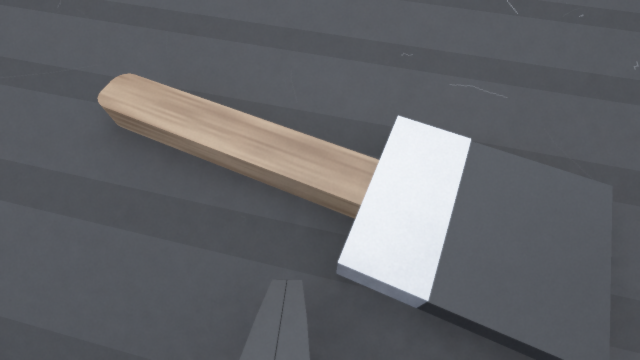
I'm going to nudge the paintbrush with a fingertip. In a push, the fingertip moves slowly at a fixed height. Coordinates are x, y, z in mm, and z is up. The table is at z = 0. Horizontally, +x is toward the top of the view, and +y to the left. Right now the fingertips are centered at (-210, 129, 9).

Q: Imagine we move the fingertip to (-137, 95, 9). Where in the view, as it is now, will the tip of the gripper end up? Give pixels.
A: (383, 97)

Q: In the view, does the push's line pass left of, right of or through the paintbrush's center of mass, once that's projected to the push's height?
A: Left of it

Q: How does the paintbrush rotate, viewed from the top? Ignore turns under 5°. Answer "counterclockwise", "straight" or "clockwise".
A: clockwise
